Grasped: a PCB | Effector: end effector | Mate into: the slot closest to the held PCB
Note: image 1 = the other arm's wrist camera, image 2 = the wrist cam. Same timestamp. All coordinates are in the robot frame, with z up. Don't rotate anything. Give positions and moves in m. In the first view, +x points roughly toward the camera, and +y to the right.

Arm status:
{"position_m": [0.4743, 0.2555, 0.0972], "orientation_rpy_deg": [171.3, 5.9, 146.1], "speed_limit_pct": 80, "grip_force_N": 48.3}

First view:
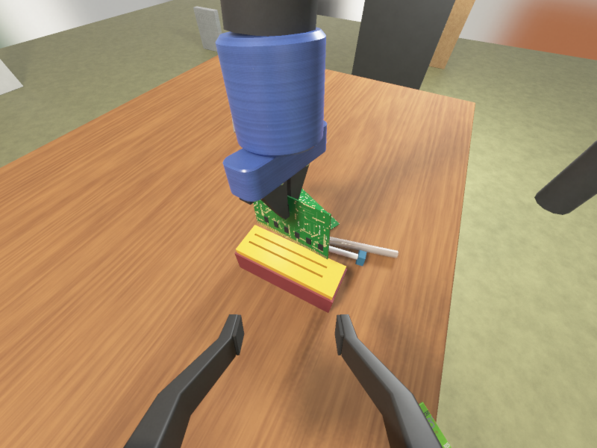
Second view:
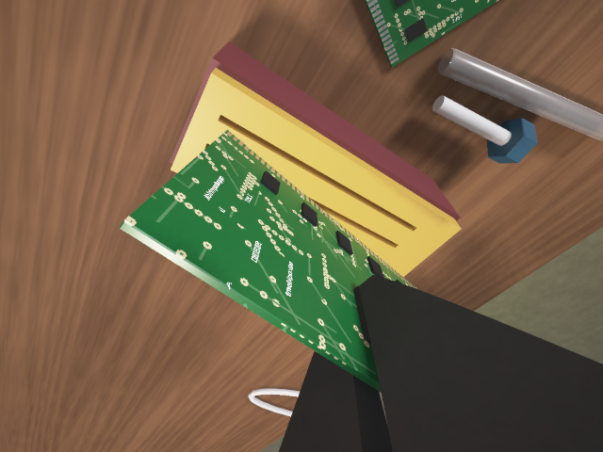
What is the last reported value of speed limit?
80%
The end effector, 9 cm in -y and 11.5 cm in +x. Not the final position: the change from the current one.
[0.1150, -0.0900, 0.0000]
